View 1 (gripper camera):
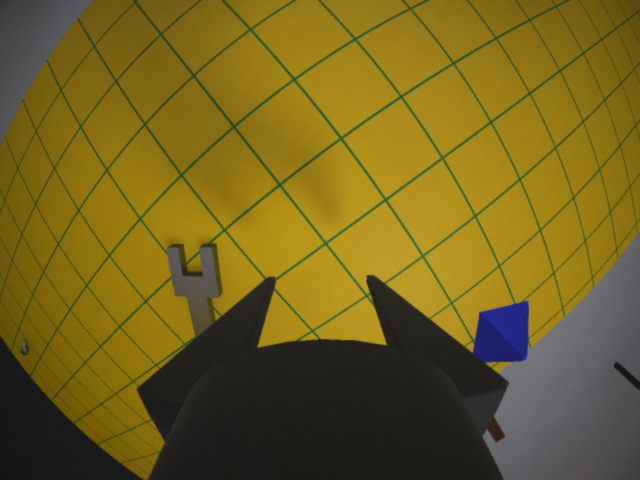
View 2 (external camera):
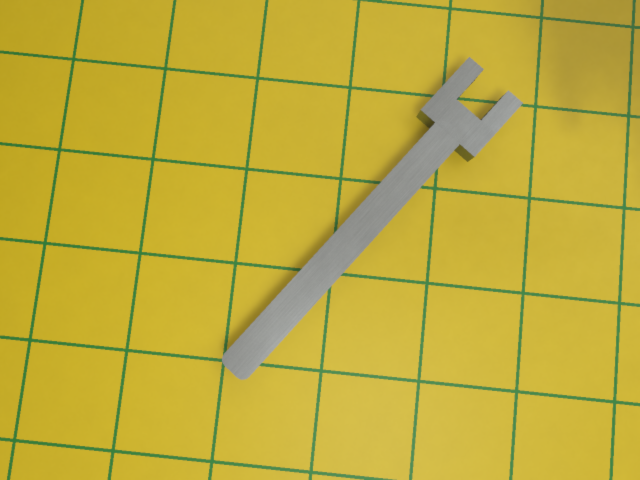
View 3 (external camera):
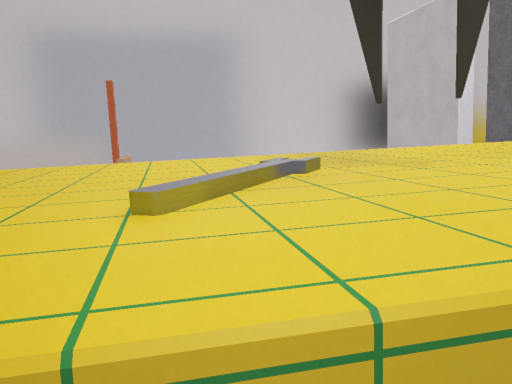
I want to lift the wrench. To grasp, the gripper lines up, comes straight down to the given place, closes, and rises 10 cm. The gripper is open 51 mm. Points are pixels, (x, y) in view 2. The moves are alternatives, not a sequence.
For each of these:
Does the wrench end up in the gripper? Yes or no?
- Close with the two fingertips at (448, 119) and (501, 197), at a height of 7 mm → No
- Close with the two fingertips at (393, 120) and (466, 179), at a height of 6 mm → Yes
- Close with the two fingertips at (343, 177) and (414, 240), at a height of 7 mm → Yes
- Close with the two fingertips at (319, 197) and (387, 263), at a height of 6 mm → Yes
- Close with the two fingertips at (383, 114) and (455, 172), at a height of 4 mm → Yes
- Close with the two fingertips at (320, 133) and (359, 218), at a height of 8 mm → No
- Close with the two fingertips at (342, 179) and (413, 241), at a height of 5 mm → Yes
